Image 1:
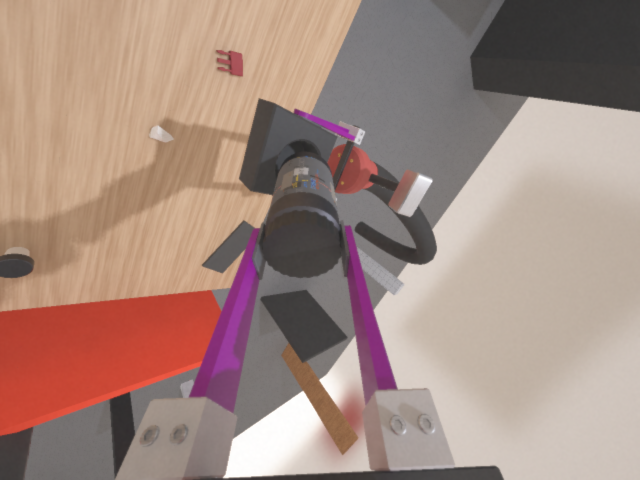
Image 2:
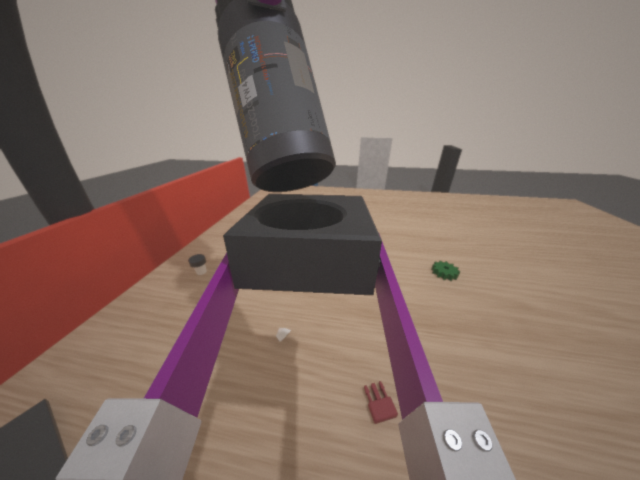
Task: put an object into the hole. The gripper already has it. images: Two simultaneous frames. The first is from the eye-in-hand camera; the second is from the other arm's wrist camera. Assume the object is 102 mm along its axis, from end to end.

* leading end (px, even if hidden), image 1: (305, 177)
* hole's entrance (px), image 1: (299, 168)
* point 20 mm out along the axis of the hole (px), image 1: (310, 175)
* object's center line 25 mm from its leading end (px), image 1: (305, 190)
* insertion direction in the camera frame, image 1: [-0.57, -0.54, 0.62]
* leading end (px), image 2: (295, 177)
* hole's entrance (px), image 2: (301, 211)
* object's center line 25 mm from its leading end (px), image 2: (285, 138)
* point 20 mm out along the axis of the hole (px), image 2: (300, 178)
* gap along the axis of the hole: 0.020 m
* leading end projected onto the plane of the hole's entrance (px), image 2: (296, 209)
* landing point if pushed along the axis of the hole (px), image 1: (295, 170)
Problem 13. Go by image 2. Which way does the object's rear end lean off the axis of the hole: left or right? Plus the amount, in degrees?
11° left
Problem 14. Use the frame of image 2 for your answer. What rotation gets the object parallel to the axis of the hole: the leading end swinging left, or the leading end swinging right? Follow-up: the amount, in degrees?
11° left
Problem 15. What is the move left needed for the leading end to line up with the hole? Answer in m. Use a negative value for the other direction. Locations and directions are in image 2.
-0.003
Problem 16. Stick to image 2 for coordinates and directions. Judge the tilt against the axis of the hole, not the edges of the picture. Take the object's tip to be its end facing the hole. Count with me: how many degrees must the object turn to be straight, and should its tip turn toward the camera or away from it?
31 degrees, away from the camera.
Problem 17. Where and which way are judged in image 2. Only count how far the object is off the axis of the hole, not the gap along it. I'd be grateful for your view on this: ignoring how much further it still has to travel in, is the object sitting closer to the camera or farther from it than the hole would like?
farther
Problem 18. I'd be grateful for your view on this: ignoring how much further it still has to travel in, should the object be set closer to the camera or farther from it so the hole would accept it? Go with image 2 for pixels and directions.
closer
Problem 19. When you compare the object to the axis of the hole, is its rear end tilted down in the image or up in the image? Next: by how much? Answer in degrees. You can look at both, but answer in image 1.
22° down
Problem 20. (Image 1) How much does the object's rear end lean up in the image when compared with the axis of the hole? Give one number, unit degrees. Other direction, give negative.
-22
